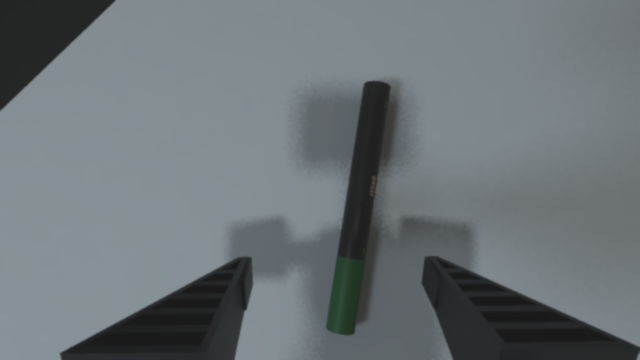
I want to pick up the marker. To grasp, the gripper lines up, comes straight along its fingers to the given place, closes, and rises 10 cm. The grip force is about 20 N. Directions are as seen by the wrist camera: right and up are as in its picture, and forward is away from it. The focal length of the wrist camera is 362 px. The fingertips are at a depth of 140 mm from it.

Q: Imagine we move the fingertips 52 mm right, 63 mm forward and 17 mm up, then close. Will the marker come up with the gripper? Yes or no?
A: No
